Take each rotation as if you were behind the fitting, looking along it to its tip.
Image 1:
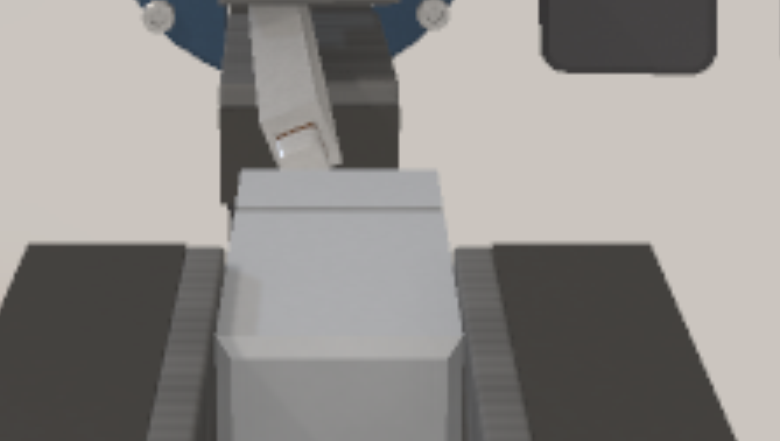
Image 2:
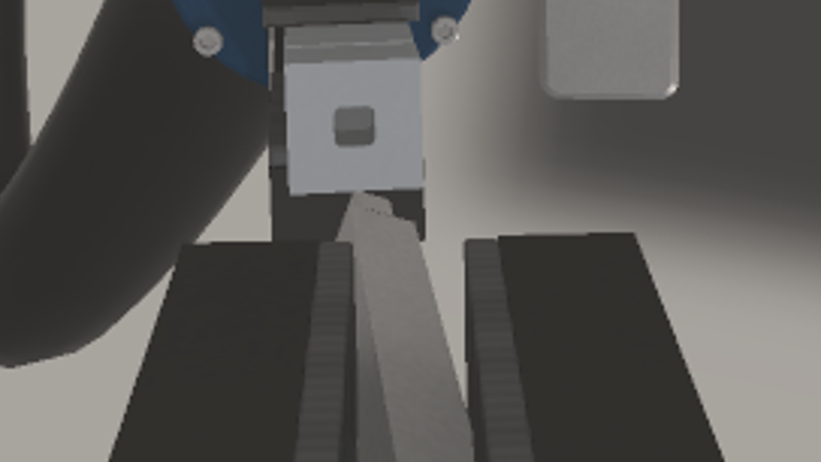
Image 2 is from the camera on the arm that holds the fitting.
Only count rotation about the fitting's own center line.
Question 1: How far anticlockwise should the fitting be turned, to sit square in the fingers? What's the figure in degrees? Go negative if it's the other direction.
+21.1
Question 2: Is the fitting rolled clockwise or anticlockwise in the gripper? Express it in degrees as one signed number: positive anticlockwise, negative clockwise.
-21.1
